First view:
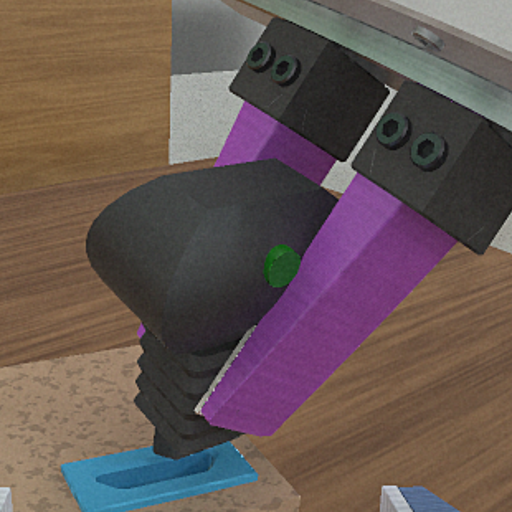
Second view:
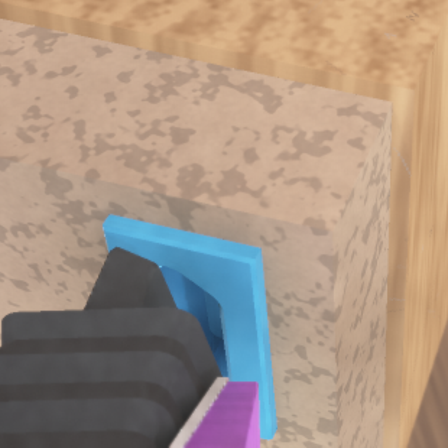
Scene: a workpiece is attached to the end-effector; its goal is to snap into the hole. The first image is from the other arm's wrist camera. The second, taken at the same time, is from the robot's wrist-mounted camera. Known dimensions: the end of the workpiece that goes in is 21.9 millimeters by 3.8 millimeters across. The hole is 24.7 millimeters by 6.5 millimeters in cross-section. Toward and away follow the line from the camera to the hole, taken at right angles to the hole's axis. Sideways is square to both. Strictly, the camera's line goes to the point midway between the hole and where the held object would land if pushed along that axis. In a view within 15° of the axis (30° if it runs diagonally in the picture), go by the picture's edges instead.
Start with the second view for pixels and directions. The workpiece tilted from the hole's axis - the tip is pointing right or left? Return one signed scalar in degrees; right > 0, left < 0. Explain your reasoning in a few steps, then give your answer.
Tip at (161, 311)
10 mm back along its center line: (130, 396)
If it were straight, that would be at (113, 394)
The difference has a component of 16.0 px right
At about 10.46 px/mm, that's 16.0 / 10.46 = 1.5 mm
Its tail end leans asin(1.5 / 10) = 9° that way, so its tip points left
So: -9

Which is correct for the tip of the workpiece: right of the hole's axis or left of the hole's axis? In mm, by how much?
left, 4.7 mm

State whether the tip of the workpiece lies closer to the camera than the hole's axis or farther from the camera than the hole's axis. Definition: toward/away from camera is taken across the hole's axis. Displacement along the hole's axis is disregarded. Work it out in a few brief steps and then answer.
The second view: tip at (161, 311), hole at (193, 344)
The first view: tip at (203, 442), hole at (158, 468)
Let g be the gap along the axis, d the offset away from the second view's camera, and s the offset to the right in the second view
s ≈ -4.7 mm
In the second view it looks -1.7 mm out along the axis: 0.87 g + 0.49 d + 0.01 s = -1.7
In the first view it looks 8.8 mm across the axis (right is positive): -1.0 d = 8.8
Solving: g = 3.1 mm, d = -8.8 mm
So: closer

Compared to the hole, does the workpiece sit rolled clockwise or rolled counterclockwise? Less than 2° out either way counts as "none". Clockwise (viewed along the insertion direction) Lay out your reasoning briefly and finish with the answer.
Across its tip, its midline runs from (145, 311) to (178, 310)
Matched to the hole, that would run from (144, 309) to (179, 312)
So it's rolled about 10° counterclockwise
So: counterclockwise
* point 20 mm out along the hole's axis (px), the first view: (160, 378)
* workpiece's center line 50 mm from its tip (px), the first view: (239, 214)
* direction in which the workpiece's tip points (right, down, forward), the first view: [-0.09, 0.82, 0.56]
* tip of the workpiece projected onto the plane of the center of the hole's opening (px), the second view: (175, 288)
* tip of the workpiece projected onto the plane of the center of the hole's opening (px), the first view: (203, 455)
